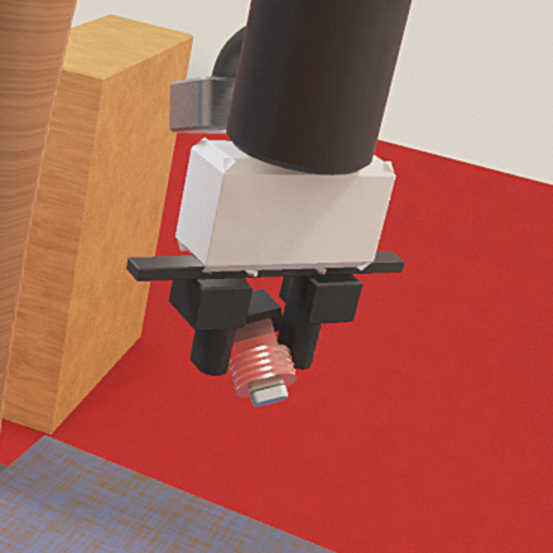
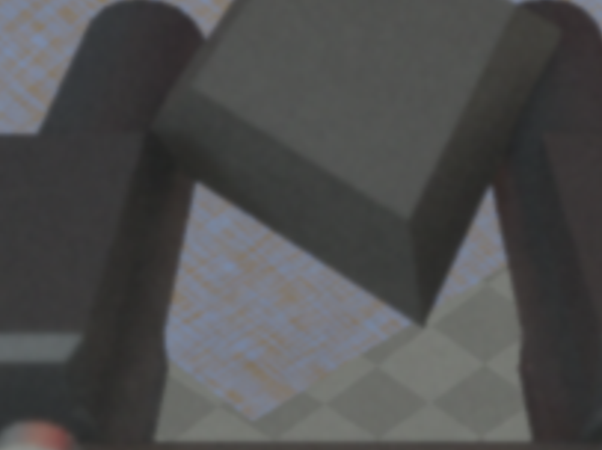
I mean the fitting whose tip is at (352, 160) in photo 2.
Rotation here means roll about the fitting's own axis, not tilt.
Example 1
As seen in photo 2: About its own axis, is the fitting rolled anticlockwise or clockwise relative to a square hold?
Clockwise

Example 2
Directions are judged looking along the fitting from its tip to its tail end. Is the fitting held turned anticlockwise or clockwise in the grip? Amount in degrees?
30 degrees anticlockwise

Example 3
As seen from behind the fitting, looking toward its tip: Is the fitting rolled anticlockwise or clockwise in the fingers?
Clockwise
